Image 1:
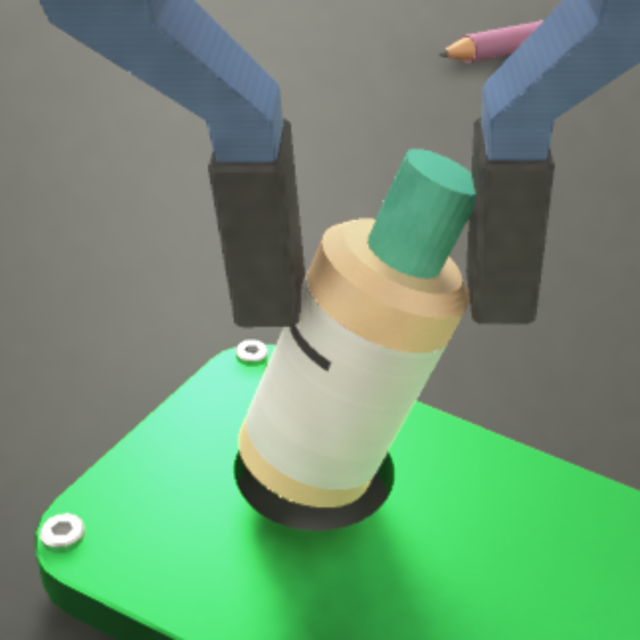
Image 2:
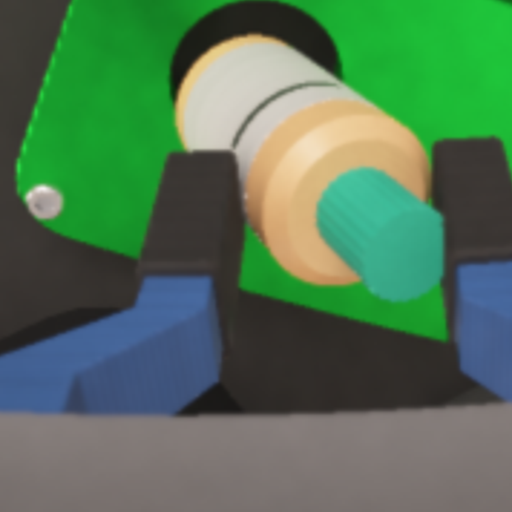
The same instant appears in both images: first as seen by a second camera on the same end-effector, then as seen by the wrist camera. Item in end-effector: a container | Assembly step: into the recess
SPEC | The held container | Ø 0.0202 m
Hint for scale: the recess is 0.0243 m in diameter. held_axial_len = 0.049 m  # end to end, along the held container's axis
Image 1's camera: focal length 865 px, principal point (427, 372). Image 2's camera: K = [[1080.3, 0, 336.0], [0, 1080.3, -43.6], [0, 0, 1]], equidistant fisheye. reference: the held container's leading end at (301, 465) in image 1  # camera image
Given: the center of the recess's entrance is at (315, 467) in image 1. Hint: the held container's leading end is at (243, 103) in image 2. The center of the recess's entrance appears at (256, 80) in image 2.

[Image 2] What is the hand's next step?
Tilt the container's back end 17 degrees left and 4 degrees away from the camera, pivoting on its leading end. Shift the container 2 mm right and 2 mm towards the camera. Then guide it straight in.
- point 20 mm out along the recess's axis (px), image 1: (324, 365)
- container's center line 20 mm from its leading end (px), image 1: (352, 361)
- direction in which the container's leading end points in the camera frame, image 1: [-0.42, 0.76, 0.50]
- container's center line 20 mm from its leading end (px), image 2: (297, 154)
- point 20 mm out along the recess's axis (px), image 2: (266, 147)
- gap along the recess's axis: 3 mm
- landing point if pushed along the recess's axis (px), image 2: (242, 95)
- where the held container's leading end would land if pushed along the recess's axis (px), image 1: (300, 477)
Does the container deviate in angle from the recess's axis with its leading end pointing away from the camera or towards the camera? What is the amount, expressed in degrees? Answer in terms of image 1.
5 degrees towards
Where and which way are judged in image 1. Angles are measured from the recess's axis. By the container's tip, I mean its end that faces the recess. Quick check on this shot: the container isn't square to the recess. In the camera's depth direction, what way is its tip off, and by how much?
Toward the camera, 5°
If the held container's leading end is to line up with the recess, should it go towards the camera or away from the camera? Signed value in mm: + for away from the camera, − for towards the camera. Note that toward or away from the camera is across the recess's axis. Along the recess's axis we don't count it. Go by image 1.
2
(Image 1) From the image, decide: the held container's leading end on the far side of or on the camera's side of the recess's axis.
camera's side
